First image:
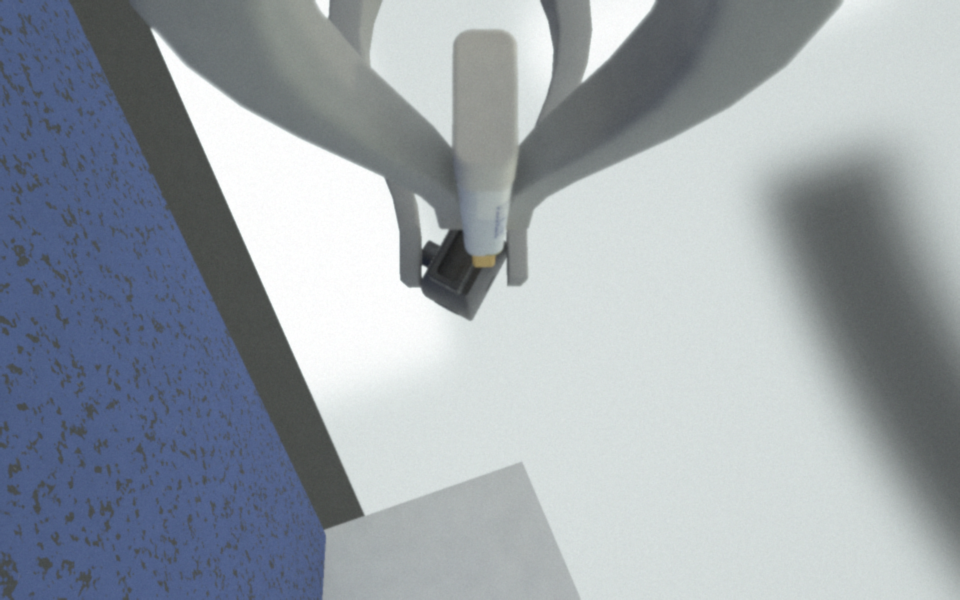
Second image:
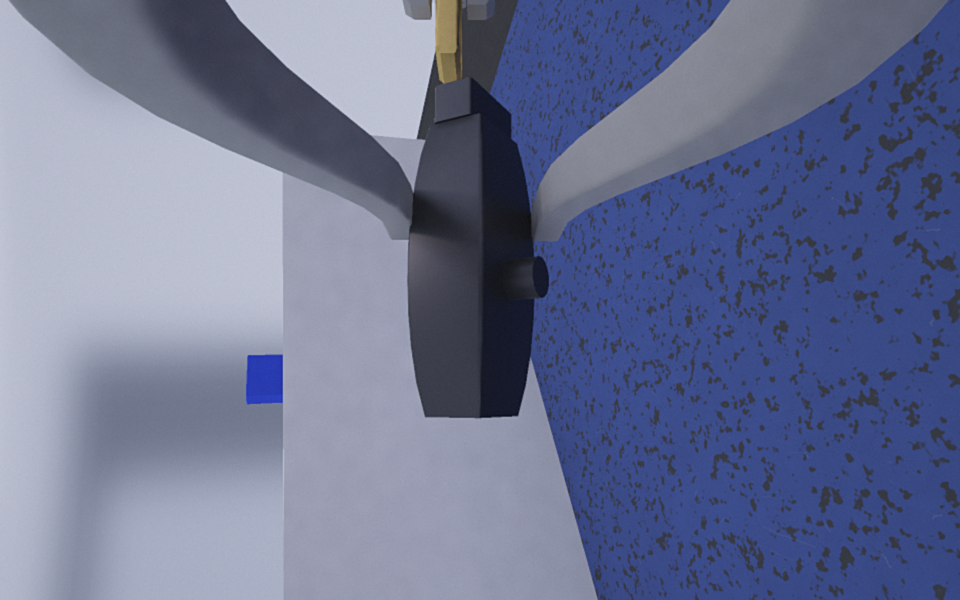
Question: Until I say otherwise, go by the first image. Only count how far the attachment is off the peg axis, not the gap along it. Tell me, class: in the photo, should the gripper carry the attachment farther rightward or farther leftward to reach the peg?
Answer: It should carry it farther rightward.
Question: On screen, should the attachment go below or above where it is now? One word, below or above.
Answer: above
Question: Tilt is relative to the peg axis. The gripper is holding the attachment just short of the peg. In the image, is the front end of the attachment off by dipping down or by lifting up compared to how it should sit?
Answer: down
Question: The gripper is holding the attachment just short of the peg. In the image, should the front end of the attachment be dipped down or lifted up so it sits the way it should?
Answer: up
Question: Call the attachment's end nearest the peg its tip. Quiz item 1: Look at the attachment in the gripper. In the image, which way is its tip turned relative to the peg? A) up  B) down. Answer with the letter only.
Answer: B
